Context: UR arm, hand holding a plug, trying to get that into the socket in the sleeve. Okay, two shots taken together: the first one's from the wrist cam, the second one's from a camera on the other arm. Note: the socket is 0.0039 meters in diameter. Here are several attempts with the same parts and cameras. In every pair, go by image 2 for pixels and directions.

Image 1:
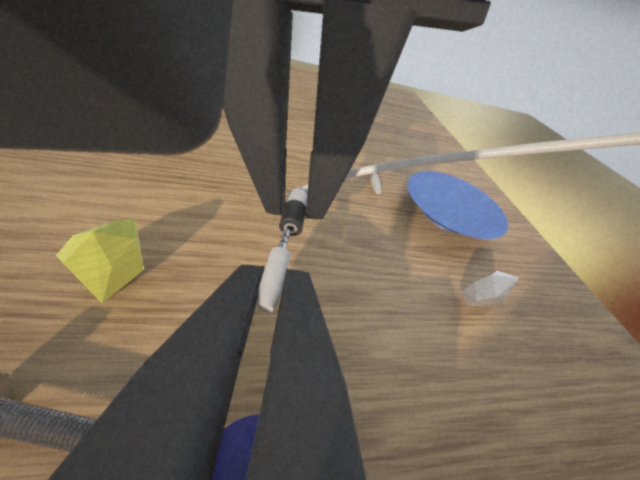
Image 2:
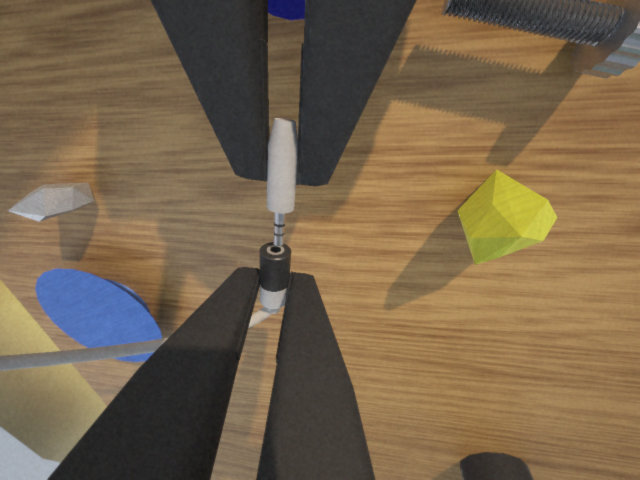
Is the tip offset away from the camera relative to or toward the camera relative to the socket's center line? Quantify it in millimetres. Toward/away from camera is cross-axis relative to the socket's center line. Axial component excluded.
toward, 1.4 mm
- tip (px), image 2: [278, 244]
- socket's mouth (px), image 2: [275, 249]
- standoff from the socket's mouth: 3.3 mm

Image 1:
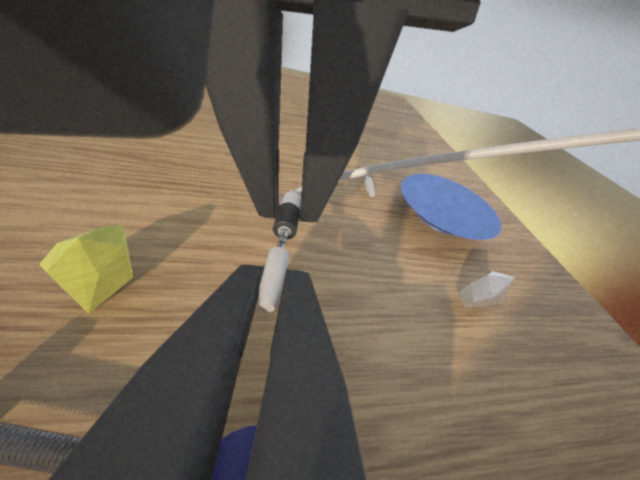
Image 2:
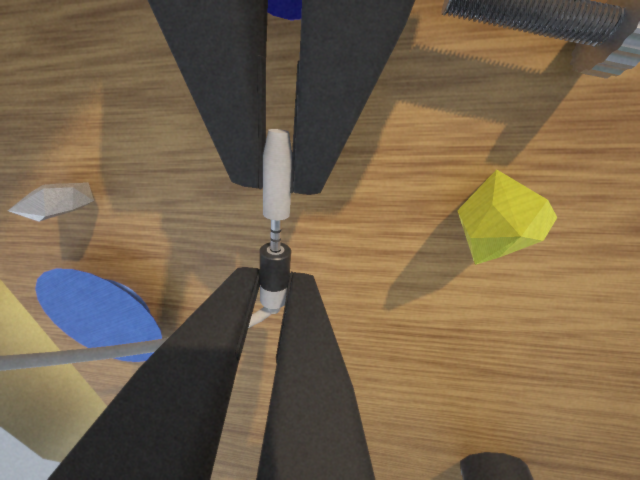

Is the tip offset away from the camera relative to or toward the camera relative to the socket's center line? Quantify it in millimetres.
toward, 0.1 mm
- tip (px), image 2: [275, 249]
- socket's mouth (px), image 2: [275, 249]
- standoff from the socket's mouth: 0.1 mm

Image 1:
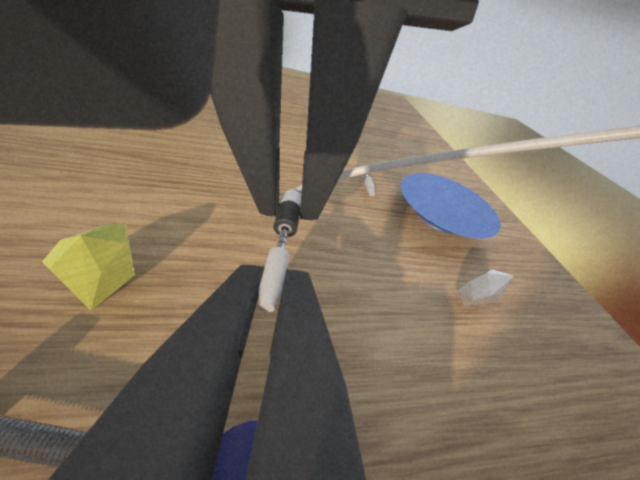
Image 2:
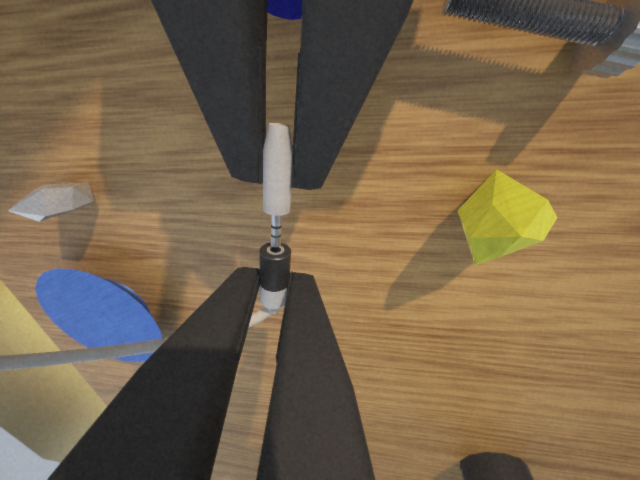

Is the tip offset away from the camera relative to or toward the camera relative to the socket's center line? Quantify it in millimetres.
0.0 mm
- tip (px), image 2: [275, 245]
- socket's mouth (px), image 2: [275, 249]
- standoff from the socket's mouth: 1.7 mm

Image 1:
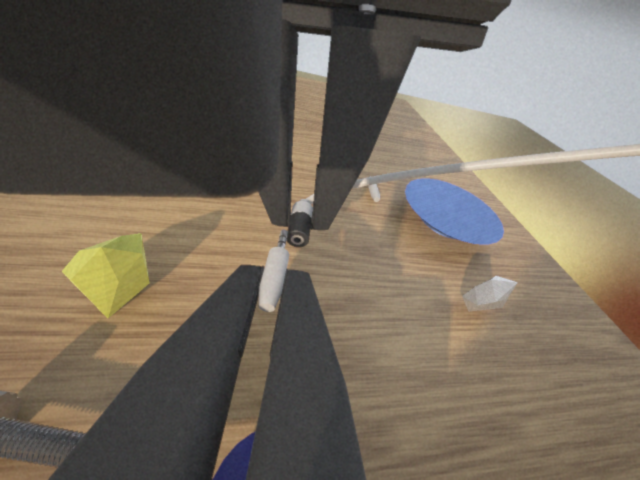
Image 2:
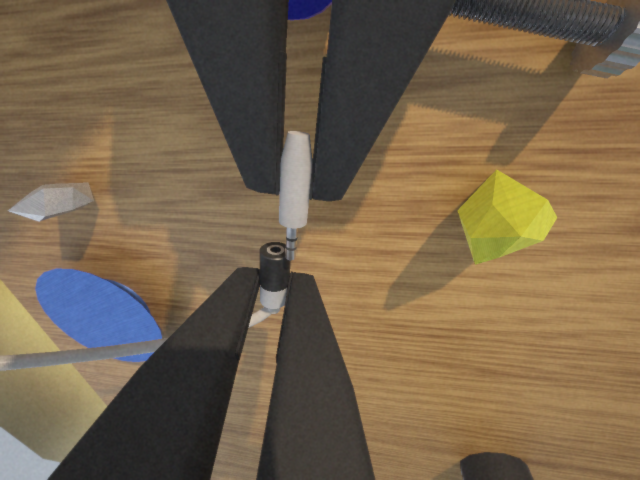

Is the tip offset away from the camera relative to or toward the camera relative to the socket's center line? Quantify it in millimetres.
toward, 6.4 mm
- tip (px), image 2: [290, 258]
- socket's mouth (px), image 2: [275, 249]
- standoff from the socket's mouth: 1.2 mm

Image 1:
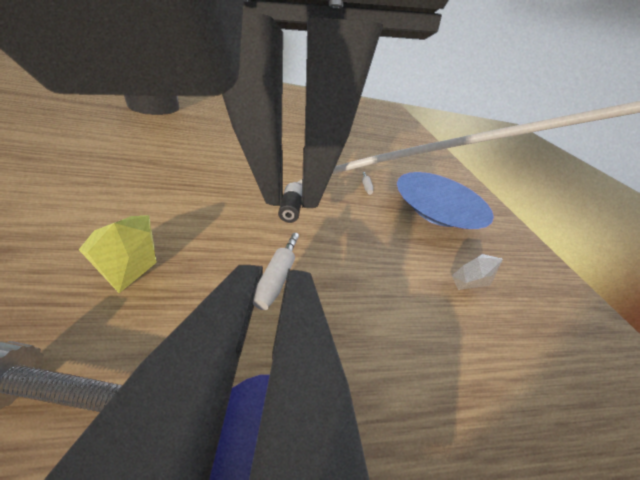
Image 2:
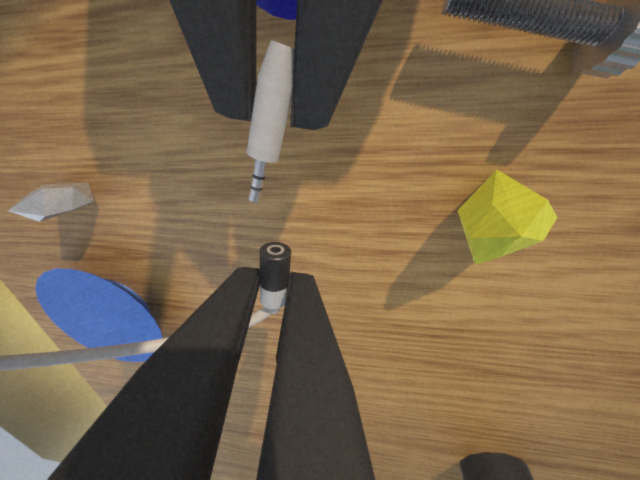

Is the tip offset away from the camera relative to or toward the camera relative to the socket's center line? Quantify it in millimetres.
toward, 2.2 mm
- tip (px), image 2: [254, 201]
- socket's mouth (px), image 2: [275, 249]
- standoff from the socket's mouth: 19.4 mm

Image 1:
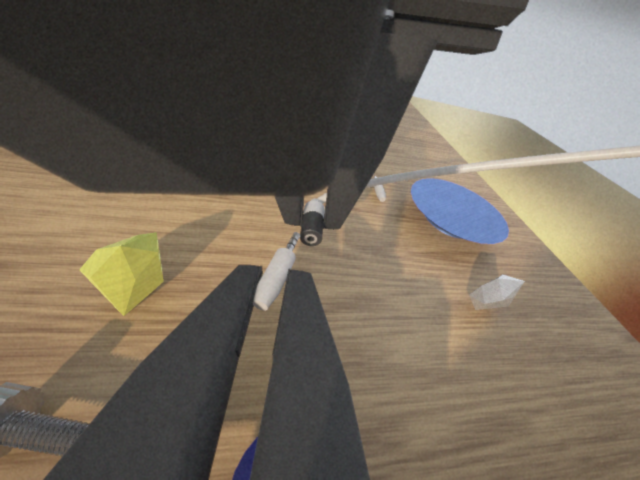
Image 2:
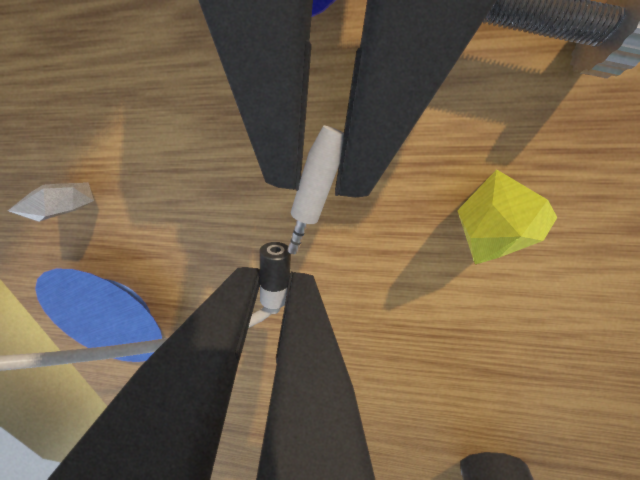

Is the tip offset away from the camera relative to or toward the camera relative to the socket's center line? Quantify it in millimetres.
toward, 6.7 mm
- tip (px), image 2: [292, 251]
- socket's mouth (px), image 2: [275, 249]
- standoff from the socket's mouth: 4.0 mm
